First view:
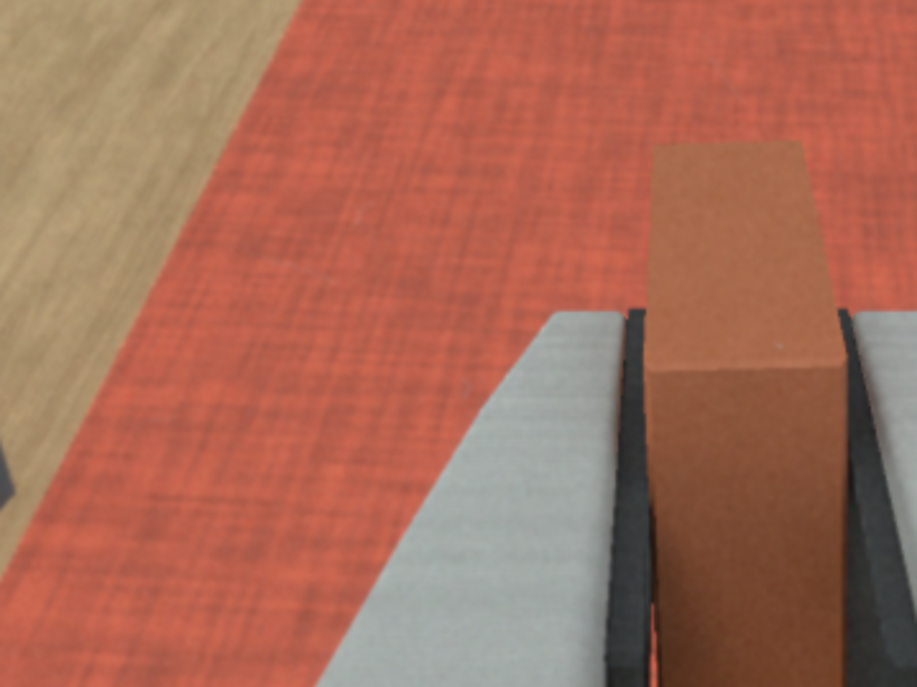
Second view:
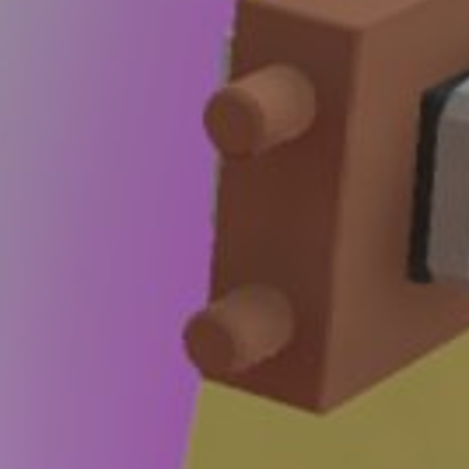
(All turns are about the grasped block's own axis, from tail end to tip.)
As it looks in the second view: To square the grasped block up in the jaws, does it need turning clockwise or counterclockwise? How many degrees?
1.7° counterclockwise

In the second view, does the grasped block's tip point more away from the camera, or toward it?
Toward
